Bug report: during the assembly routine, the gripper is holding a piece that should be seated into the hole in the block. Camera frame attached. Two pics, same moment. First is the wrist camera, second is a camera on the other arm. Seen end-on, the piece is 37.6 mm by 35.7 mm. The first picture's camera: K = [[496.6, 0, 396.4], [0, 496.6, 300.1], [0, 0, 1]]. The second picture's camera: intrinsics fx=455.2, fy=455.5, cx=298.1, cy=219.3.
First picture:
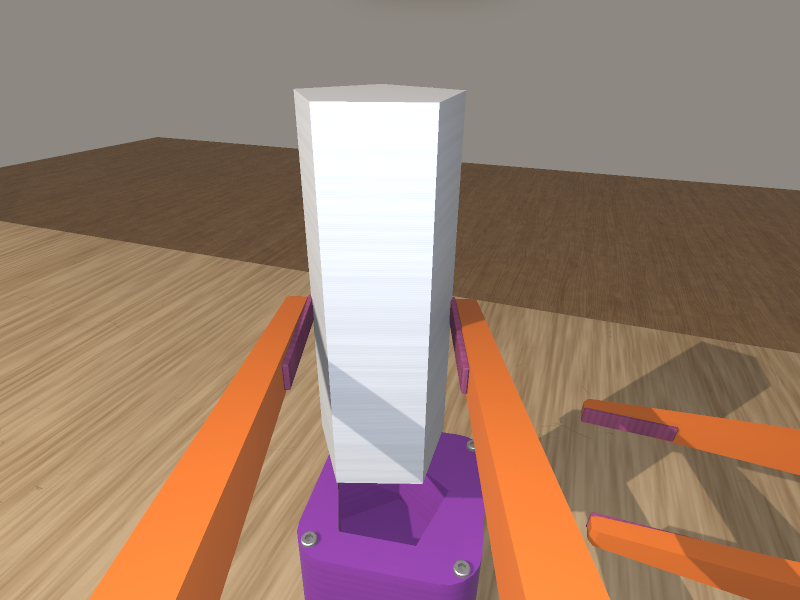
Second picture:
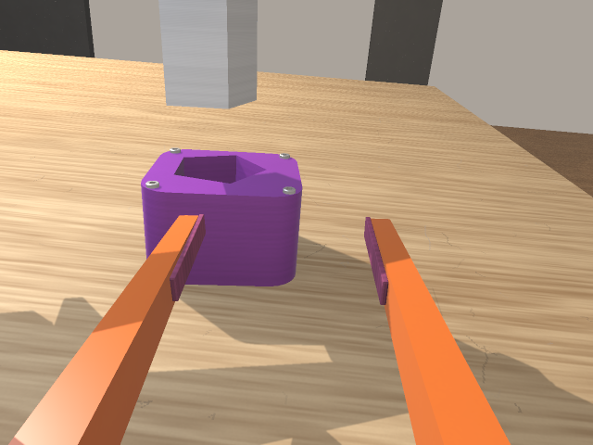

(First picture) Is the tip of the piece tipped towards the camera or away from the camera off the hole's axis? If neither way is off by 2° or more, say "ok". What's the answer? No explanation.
ok
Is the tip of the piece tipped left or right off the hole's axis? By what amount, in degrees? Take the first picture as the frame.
0°
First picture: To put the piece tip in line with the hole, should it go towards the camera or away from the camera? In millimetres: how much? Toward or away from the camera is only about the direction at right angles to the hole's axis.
4.0 mm away
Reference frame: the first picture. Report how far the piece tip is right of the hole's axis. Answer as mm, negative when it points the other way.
-2.1
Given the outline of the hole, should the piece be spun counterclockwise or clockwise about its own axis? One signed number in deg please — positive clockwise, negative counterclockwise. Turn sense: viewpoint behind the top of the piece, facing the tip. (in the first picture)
+11
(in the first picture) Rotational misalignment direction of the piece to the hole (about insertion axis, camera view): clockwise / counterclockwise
counterclockwise
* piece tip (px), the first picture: (382, 440)
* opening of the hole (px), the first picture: (388, 495)
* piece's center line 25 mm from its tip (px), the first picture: (381, 372)
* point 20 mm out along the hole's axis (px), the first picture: (388, 450)
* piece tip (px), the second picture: (207, 100)
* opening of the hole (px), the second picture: (218, 167)
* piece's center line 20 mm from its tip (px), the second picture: (206, 46)
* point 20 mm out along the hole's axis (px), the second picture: (218, 120)
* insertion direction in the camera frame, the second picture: [-0.07, 0.91, 0.41]
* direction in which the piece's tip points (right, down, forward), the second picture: [-0.04, 0.91, 0.41]
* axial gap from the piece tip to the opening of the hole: 27.5 mm
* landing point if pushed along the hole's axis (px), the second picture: (208, 166)
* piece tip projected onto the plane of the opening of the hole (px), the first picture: (382, 505)
